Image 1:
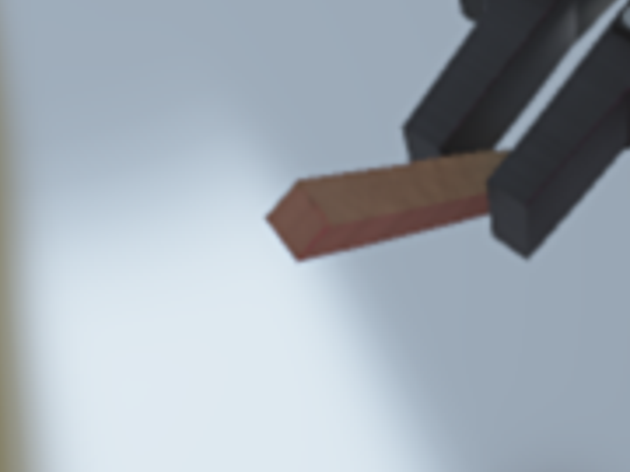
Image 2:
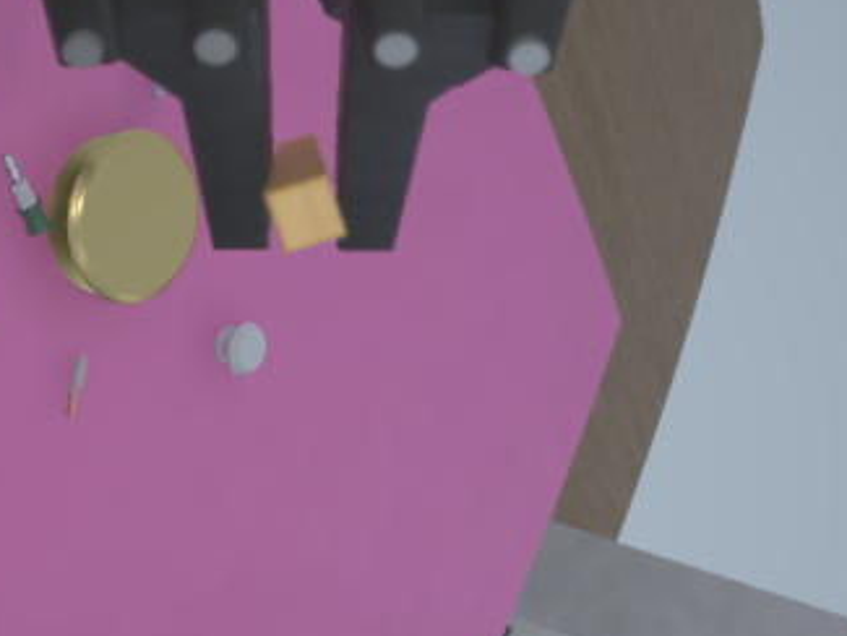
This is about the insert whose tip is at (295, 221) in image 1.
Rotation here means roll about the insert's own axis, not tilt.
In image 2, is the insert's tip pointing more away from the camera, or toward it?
away

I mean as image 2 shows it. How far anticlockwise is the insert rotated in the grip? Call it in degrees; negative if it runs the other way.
19
